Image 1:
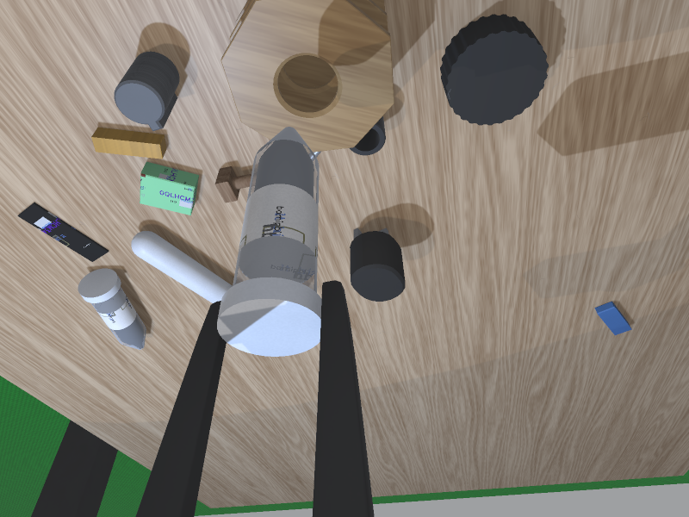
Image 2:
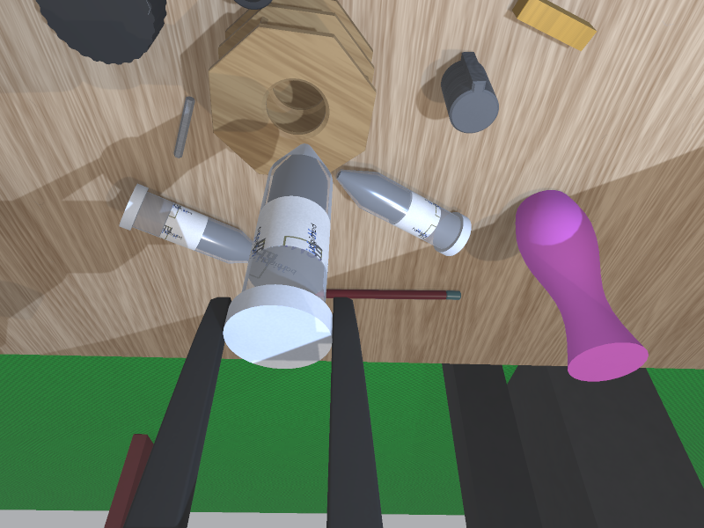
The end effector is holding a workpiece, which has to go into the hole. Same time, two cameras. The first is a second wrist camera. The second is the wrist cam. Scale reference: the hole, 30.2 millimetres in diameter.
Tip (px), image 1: (289, 133)
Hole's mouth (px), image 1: (307, 87)
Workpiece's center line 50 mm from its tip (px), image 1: (282, 210)
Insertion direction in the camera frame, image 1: [0.00, -0.73, 0.68]
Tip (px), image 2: (305, 150)
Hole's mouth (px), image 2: (295, 110)
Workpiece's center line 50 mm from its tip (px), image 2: (294, 223)
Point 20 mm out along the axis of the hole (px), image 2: (292, 132)
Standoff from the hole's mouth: 36.2 mm
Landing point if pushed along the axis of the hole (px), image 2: (309, 108)
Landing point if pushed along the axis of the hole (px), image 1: (295, 93)
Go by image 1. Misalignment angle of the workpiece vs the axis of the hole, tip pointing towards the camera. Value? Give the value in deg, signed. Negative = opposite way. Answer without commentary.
+1
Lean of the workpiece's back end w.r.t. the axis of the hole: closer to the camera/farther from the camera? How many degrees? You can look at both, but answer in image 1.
Farther, 1°
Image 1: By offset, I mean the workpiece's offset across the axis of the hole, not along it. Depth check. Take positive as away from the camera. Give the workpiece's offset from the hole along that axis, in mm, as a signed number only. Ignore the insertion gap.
+4.2
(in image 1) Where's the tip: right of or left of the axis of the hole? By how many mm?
Left, 5.9 mm
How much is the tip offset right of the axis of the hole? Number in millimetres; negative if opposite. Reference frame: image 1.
-5.9
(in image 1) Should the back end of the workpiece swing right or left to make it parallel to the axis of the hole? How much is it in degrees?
Left, 1°
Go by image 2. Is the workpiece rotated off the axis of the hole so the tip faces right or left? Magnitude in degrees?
Right, 1°
